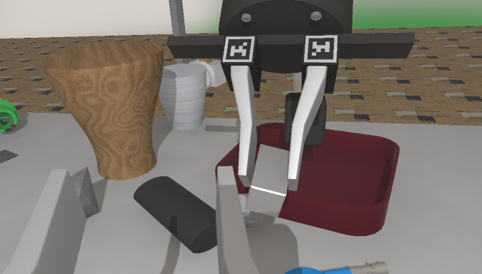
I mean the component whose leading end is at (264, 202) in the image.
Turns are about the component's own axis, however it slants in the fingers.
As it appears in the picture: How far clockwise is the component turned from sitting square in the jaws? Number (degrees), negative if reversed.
14

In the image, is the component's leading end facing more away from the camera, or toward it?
Toward
